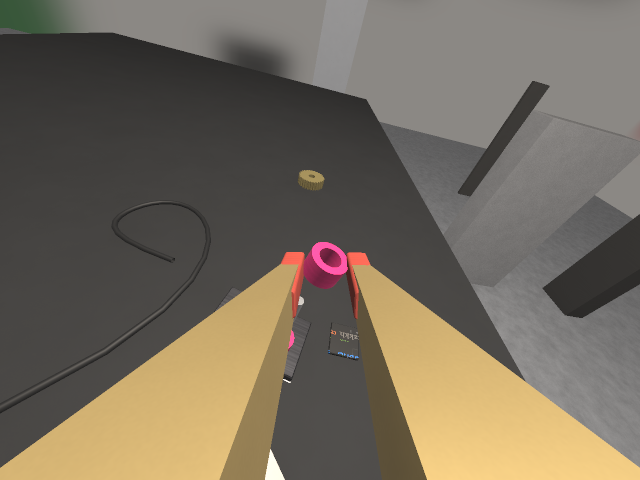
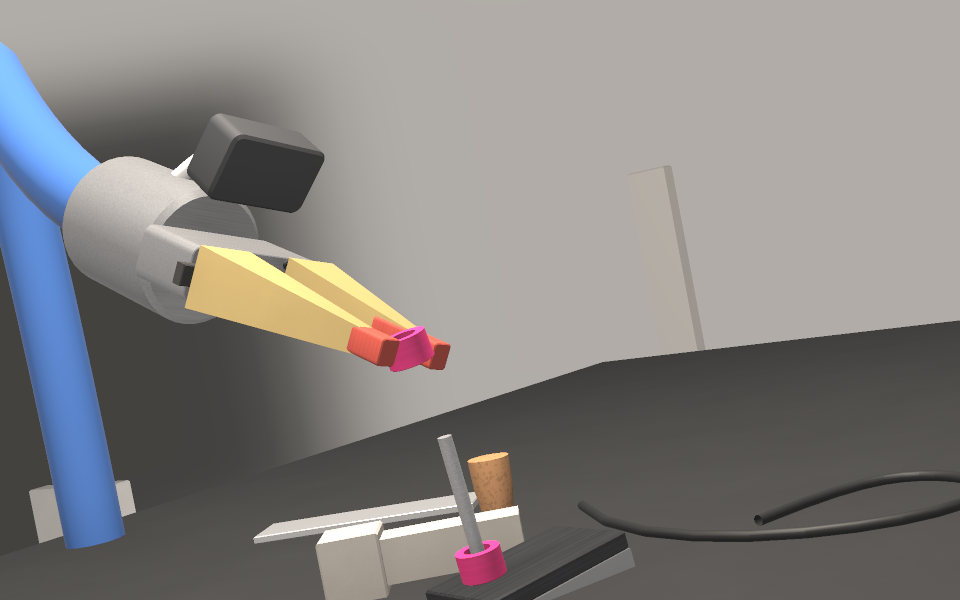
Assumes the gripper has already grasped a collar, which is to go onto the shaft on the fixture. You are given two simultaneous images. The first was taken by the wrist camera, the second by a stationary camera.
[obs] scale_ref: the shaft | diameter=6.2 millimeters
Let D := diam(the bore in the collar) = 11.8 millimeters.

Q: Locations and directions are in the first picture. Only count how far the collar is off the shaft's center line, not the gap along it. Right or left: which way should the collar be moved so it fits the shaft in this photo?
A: left
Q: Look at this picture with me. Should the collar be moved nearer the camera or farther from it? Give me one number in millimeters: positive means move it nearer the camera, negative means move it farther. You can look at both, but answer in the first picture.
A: -3.1 mm
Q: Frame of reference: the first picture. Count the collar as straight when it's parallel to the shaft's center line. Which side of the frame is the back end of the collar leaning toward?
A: Right
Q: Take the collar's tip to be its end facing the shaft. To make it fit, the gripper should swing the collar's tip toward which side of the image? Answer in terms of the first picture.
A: Right
